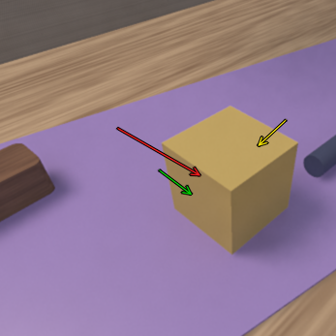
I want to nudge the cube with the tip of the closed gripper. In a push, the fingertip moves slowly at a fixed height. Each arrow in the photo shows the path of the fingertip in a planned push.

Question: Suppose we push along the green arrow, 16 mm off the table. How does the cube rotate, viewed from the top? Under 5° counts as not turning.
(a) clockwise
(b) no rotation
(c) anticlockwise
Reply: c

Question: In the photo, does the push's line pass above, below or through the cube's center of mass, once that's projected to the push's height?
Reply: Below it

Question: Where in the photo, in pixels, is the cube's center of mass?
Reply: [231, 178]

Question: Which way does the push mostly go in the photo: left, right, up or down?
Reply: right

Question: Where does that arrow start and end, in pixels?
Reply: From [159, 170] to [190, 193]
